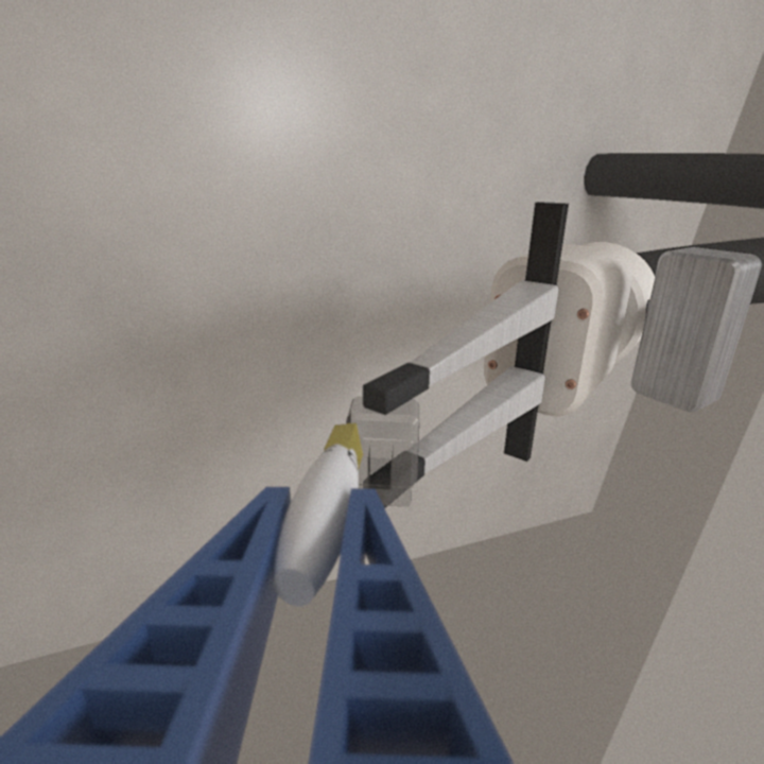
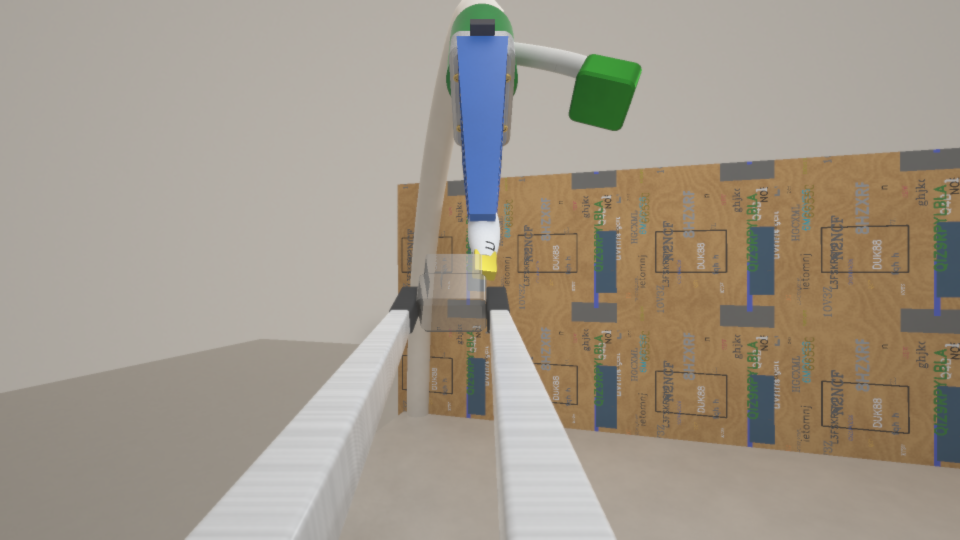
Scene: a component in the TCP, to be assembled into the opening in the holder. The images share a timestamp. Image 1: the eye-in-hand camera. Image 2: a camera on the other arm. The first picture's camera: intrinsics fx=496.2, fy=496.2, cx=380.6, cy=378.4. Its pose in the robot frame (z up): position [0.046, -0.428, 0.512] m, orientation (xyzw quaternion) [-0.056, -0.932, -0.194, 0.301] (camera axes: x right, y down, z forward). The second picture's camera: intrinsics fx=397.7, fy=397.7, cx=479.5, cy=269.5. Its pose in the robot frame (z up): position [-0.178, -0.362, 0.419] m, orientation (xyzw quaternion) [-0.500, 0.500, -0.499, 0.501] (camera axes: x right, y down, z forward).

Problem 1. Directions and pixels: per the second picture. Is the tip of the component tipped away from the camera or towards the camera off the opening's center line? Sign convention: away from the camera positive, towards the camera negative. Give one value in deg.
-3.2
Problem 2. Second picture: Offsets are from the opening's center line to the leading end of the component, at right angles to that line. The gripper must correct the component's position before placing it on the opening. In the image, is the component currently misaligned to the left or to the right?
To the right
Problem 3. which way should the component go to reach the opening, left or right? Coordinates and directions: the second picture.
left
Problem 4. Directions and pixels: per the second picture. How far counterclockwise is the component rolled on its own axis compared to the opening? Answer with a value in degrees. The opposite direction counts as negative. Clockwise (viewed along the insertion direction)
10.5
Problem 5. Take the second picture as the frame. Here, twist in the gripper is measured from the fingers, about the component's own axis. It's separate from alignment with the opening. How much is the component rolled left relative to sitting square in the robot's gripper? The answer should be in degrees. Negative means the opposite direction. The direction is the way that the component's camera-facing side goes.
-10.5
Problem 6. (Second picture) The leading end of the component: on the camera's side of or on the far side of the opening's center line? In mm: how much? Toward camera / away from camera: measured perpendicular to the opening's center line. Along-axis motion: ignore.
7 mm to the far side
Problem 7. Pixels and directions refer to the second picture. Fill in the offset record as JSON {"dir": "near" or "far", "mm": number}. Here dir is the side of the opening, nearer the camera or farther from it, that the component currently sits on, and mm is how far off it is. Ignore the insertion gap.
{"dir": "far", "mm": 7}
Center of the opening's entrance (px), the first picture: (379, 473)
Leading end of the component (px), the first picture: (349, 439)
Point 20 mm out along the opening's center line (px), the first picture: (372, 522)
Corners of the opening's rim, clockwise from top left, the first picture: (367, 457), (391, 458), (390, 489), (367, 488)
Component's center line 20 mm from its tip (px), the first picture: (332, 485)
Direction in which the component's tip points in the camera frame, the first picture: [0.13, -0.39, 0.91]
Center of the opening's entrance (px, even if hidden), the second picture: (454, 268)
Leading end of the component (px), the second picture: (484, 275)
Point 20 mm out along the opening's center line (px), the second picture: (456, 232)
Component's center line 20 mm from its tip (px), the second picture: (484, 242)
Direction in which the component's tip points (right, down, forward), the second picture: [0.00, 0.73, -0.68]
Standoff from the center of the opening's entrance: 3 mm
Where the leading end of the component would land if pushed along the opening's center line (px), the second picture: (484, 280)
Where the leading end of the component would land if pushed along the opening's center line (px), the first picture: (350, 434)
